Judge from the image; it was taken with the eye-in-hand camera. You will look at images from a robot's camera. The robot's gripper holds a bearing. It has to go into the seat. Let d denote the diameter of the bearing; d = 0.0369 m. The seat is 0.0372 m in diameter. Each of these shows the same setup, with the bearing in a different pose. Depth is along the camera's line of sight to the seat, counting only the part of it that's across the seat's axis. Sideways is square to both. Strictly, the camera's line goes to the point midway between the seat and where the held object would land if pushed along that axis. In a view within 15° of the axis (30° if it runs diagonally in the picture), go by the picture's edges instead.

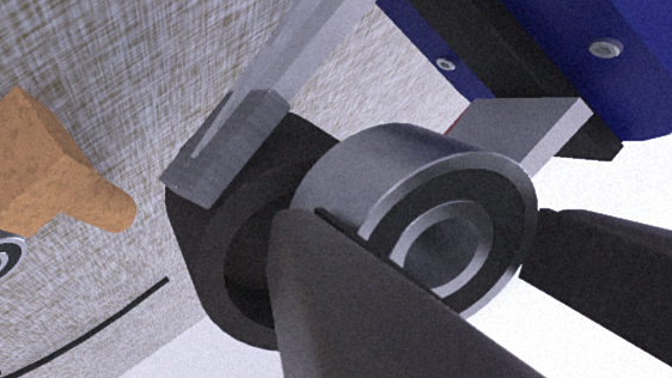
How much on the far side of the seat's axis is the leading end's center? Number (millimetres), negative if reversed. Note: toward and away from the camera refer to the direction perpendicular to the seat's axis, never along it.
-4

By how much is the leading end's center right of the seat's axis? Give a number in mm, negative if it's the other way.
16
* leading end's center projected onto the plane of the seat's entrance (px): [359, 202]

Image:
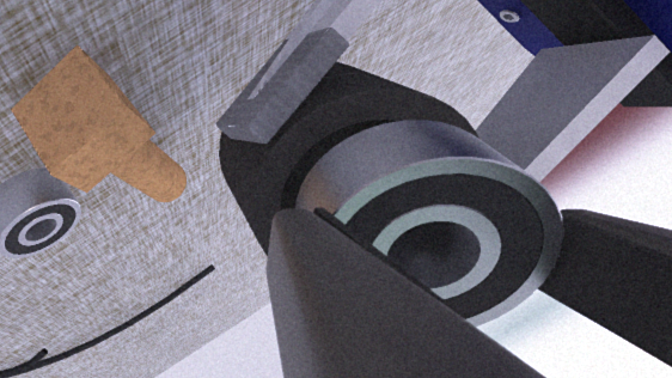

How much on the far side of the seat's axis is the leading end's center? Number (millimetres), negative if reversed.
-3

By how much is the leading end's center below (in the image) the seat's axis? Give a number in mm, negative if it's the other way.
-2
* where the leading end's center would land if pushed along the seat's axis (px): [365, 183]

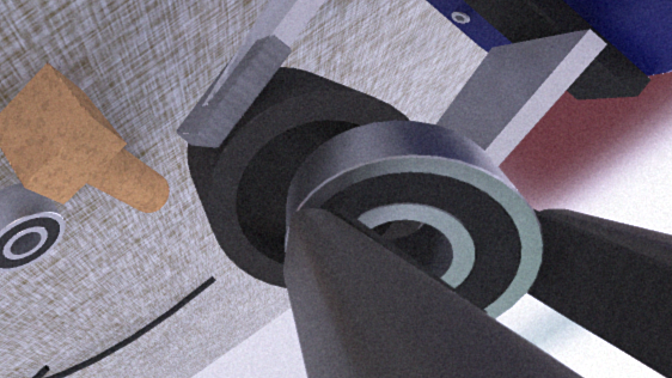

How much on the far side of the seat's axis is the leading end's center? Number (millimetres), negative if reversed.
2

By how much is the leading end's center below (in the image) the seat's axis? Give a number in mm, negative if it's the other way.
-8
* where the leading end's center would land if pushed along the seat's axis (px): [351, 180]

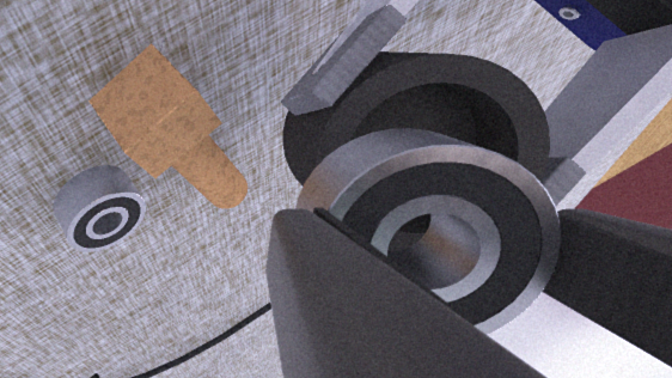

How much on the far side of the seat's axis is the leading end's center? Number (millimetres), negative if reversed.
-11

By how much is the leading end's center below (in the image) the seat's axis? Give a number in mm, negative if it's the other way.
14
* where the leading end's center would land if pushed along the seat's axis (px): [348, 184]

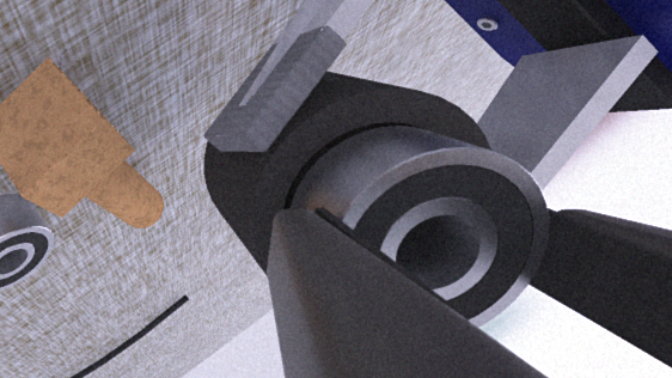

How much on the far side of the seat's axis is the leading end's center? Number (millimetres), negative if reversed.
0

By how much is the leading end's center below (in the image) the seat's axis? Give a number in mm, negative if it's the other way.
0
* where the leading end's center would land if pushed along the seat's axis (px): [373, 211]

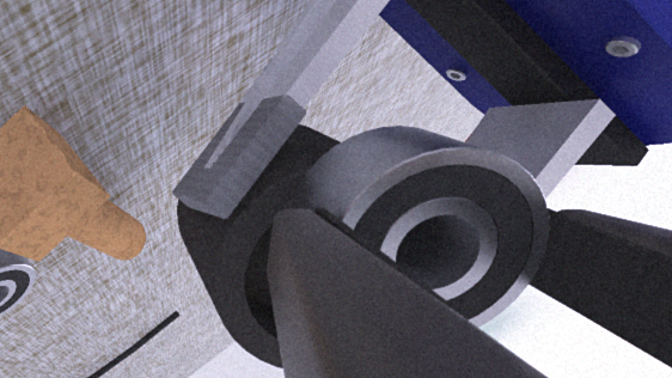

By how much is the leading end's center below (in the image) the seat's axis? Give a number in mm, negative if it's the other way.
-15
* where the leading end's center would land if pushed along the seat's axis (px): [379, 215]
